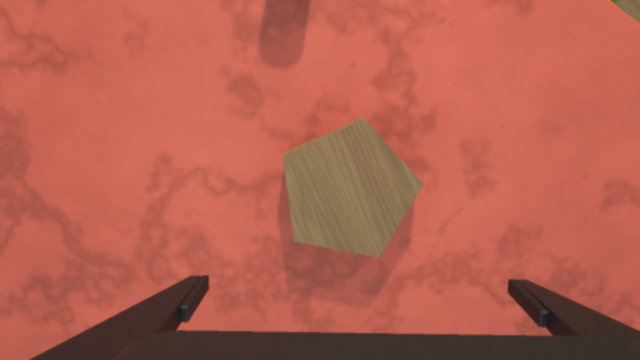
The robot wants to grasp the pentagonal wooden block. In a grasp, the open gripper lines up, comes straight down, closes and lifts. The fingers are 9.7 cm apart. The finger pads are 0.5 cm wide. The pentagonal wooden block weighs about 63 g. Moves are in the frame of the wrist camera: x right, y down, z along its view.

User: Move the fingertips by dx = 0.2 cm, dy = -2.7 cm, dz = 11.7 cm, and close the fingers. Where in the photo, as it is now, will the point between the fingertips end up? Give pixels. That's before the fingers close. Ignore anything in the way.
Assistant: (343, 190)

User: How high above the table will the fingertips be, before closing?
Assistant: 1.6 cm

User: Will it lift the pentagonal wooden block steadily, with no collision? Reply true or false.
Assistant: true

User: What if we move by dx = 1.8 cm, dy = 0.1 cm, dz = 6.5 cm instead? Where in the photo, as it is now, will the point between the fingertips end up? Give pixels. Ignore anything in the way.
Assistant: (383, 252)

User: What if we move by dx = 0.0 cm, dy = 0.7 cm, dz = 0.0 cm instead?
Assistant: (357, 303)

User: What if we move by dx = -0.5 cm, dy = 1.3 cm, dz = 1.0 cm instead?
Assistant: (340, 312)

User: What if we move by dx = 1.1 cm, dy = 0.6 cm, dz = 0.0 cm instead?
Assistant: (390, 301)
